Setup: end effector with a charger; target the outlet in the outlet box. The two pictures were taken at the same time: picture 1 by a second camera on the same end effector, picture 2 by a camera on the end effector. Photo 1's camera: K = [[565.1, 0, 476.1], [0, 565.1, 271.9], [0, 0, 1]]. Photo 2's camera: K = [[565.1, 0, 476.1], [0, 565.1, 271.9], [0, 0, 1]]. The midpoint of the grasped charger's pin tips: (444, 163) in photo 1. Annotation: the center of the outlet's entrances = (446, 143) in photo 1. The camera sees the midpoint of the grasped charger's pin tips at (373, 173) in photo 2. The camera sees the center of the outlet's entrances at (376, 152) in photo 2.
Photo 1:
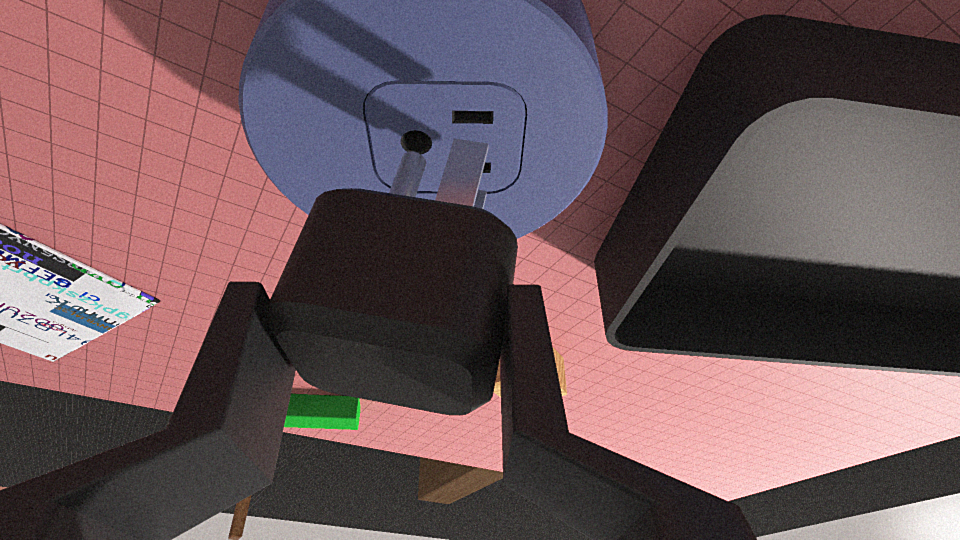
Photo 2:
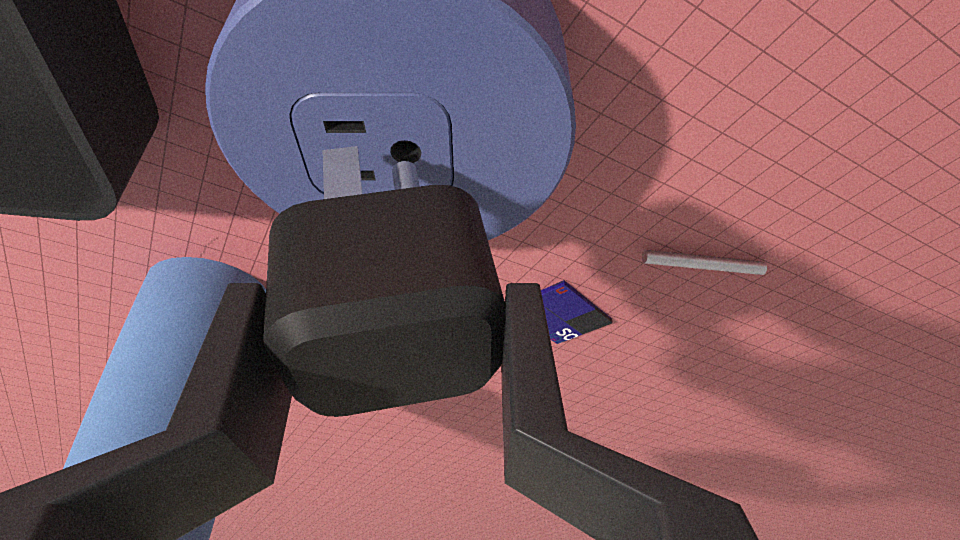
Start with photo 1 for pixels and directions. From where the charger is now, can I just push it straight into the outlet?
No. Swing the charger's back end 10.6° to the right and 3.9° toward the viewer, pivoting on its tip. Then push it straight in.
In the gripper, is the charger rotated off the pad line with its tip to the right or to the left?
right
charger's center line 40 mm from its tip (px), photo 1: (387, 352)
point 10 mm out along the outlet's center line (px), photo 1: (444, 179)
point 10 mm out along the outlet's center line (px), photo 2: (370, 188)
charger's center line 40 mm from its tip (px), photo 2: (393, 346)
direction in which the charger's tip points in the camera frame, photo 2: [-0.19, -0.76, 0.62]
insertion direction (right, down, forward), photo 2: [0.00, -0.81, 0.59]
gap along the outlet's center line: 5.8 mm
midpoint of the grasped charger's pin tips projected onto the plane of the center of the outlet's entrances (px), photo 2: (376, 152)
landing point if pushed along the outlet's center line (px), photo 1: (445, 142)
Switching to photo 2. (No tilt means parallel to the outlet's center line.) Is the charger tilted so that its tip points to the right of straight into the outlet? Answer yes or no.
no
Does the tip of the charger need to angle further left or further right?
Further right
